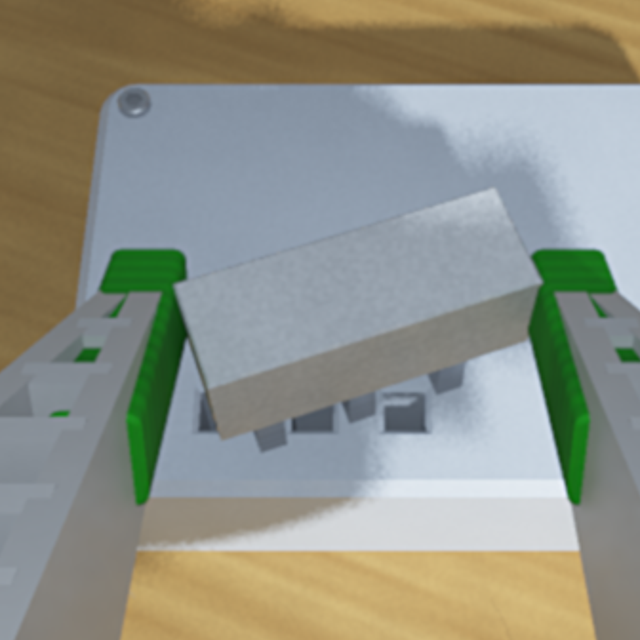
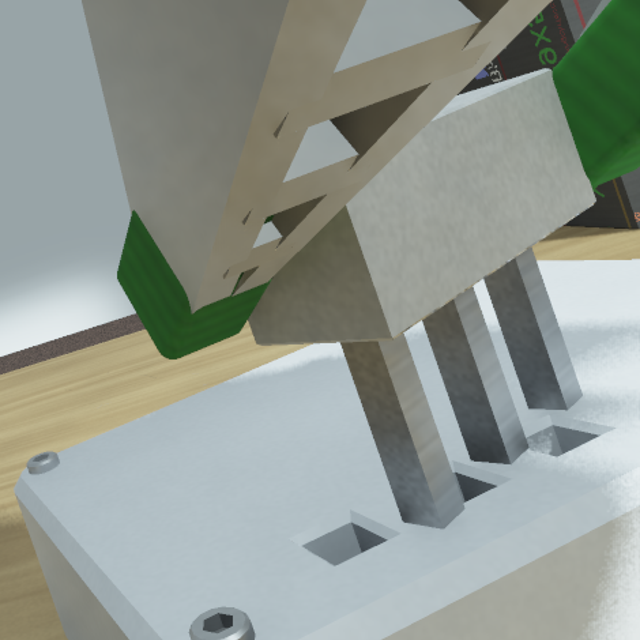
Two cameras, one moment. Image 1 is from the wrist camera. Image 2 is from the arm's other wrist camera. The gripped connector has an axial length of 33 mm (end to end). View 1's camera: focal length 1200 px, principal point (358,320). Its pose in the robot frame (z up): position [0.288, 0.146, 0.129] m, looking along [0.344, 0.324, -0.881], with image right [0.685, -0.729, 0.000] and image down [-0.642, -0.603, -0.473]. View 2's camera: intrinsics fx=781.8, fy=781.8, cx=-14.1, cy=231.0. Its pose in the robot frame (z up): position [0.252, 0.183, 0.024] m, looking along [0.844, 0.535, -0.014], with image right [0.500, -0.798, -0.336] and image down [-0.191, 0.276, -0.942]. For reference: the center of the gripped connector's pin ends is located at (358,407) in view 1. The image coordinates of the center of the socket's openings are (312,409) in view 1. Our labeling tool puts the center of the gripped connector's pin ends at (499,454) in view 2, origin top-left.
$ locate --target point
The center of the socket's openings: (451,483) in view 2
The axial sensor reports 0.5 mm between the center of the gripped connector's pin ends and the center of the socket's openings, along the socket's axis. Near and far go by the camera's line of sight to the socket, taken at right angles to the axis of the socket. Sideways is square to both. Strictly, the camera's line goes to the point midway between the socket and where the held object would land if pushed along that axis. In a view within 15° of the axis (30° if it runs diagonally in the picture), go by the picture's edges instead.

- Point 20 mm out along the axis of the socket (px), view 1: (306,339)
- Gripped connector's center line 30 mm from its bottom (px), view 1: (357,293)
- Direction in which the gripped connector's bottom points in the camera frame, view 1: [0.00, 0.47, 0.88]
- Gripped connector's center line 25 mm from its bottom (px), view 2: (412,203)
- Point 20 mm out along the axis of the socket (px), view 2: (380,280)
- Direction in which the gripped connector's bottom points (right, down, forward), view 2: [0.34, 0.94, 0.01]
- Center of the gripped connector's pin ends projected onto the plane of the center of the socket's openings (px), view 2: (501,458)
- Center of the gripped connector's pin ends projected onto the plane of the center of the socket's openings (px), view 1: (358,409)
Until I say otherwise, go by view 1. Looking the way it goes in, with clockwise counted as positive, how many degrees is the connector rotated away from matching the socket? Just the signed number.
-19.7
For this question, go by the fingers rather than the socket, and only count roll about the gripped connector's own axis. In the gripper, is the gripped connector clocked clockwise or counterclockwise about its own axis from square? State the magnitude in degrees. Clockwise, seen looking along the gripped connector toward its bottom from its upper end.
Counterclockwise, 19.7°
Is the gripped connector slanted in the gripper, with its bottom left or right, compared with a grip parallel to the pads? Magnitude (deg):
0.0°
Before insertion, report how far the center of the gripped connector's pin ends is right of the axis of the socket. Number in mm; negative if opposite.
5.9
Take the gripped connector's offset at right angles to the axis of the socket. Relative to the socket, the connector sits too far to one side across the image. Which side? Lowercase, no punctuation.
right
